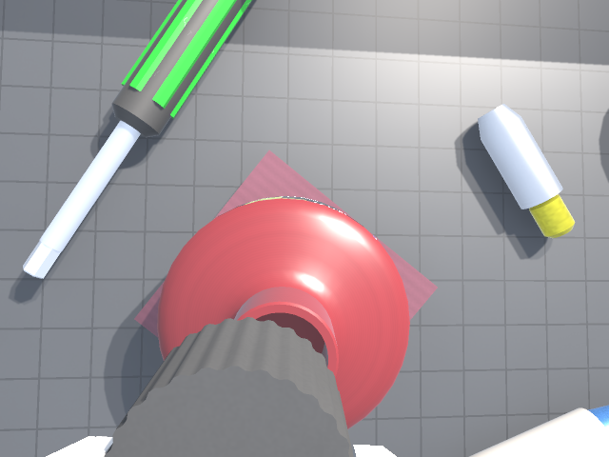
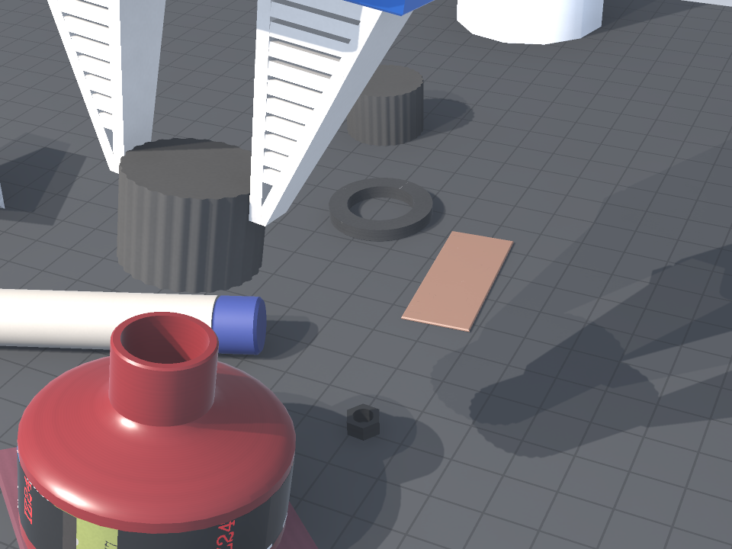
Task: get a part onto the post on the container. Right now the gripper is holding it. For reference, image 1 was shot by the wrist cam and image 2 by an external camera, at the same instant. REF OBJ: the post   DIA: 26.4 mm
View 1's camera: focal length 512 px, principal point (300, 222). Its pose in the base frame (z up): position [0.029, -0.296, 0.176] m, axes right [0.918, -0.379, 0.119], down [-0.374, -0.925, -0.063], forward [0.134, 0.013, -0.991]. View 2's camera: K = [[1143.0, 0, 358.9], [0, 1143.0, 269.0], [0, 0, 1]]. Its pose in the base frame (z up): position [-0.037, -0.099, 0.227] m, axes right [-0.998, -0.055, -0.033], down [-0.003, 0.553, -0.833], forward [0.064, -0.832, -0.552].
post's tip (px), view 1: (280, 360)
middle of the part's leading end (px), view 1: (245, 411)
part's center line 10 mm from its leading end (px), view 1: (239, 440)
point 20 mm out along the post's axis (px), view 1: (276, 397)
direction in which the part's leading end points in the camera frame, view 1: [-0.02, -0.09, 1.00]
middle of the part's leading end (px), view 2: (190, 257)
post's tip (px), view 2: (165, 338)
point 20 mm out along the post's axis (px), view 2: (169, 268)
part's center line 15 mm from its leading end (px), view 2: (193, 199)
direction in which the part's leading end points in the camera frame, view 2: [-0.12, 0.87, 0.47]
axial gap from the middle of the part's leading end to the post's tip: 24.7 mm
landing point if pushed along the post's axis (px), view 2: (184, 345)
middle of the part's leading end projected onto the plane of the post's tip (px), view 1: (256, 361)

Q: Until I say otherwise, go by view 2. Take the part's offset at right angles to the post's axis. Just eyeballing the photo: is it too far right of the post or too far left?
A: It's too far right.

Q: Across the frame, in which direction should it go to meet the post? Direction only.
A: left

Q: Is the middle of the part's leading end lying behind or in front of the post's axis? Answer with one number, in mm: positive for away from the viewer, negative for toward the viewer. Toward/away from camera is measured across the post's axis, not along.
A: -2.3

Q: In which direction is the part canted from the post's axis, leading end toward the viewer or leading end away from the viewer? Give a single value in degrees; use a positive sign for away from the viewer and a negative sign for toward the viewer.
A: -1

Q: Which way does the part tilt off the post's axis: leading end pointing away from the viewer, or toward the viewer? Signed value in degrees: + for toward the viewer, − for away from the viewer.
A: 1

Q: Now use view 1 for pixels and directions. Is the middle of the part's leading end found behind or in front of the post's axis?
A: behind

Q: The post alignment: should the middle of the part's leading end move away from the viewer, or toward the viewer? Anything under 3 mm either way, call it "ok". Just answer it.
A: ok
